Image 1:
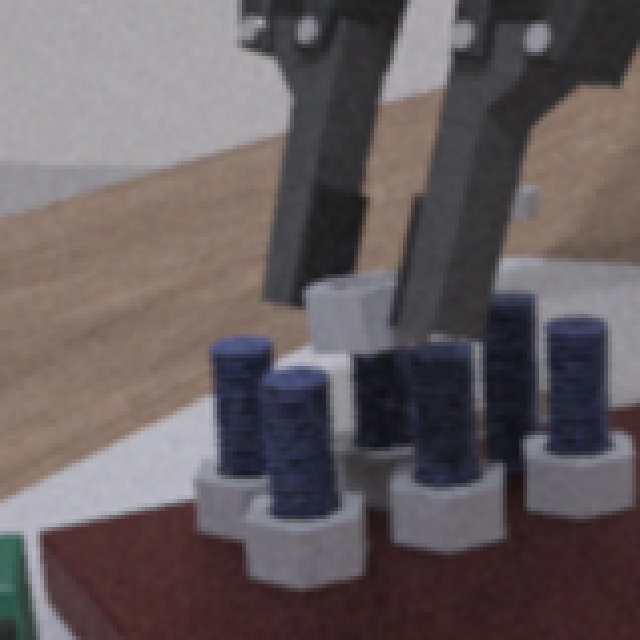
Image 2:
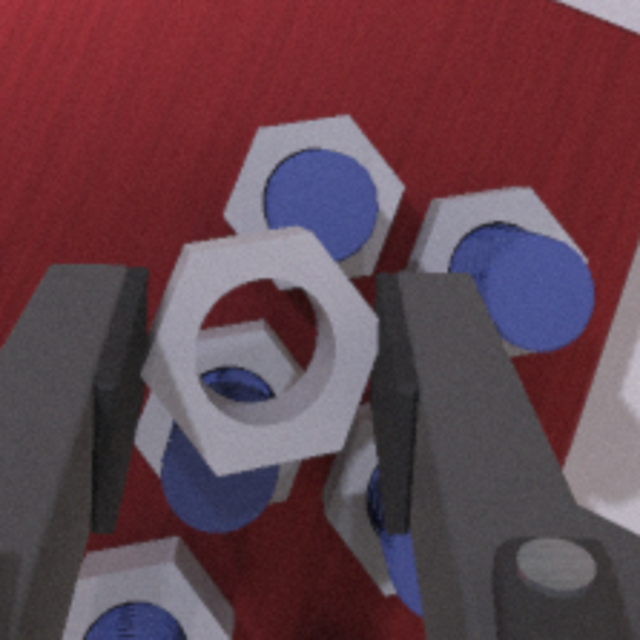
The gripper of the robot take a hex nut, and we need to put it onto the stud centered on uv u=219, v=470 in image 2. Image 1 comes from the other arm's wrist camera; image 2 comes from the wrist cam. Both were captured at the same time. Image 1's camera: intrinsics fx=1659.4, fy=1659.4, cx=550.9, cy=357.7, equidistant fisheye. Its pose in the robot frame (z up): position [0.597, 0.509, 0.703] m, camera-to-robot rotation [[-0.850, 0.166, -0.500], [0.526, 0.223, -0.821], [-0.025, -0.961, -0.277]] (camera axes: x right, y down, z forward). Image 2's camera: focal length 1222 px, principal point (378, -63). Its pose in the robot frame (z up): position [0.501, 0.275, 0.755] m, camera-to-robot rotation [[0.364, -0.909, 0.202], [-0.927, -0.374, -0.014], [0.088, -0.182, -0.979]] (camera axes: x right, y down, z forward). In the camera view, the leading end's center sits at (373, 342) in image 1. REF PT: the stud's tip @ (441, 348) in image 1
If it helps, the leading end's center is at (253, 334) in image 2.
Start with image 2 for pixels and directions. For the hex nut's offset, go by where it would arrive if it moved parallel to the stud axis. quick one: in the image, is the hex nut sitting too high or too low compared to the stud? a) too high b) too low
a
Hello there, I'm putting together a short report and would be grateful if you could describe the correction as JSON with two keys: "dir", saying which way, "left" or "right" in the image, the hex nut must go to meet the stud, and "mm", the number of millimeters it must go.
{"dir": "left", "mm": 3.1}
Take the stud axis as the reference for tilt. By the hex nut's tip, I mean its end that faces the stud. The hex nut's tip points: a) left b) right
a
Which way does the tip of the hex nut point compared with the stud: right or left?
Left
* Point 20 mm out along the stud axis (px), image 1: (436, 233)
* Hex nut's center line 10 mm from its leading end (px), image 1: (365, 282)
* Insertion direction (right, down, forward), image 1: [0.02, 0.96, 0.28]
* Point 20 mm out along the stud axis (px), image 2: (210, 530)
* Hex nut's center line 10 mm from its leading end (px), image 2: (265, 351)
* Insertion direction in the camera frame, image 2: [-0.09, 0.18, 0.98]
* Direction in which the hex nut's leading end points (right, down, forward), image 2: [-0.21, 0.17, 0.96]
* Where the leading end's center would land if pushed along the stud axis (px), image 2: (254, 329)
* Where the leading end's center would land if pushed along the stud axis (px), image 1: (375, 364)
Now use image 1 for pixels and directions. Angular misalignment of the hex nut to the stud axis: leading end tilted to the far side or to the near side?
Near side
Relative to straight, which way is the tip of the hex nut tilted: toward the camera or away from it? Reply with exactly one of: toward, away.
toward
